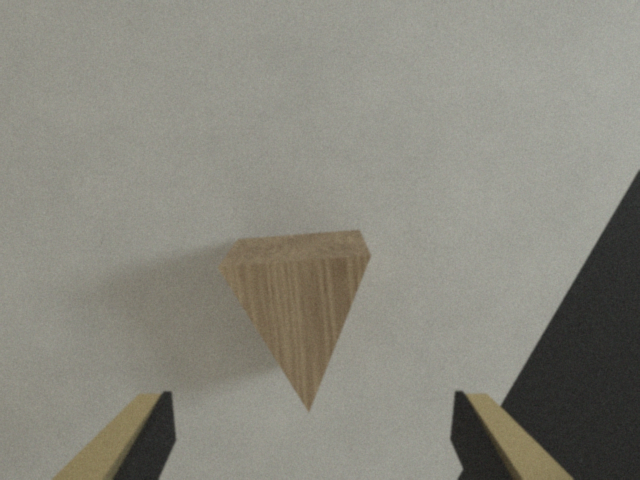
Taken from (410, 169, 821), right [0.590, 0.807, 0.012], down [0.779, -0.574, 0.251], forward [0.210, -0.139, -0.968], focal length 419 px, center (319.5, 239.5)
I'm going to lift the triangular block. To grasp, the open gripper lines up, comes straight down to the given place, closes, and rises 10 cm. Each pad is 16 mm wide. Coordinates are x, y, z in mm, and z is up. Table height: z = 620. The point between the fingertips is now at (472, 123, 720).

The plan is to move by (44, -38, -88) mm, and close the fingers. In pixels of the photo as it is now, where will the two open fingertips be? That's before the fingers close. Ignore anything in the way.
(229, 400) and (379, 400)

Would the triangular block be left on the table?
Yes.
